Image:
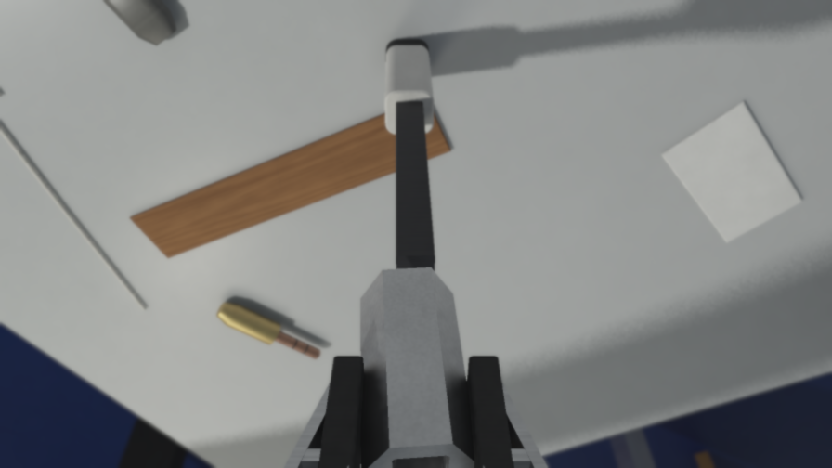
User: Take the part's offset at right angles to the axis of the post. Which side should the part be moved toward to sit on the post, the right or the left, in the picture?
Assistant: right

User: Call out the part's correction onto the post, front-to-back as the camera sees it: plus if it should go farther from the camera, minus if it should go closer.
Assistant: +3 mm

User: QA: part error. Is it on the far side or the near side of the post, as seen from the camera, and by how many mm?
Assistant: Near side, 3 mm

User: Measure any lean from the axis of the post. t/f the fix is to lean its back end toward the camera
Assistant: true

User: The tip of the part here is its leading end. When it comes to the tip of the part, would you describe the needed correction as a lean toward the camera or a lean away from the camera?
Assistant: Away

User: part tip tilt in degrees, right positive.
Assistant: -3
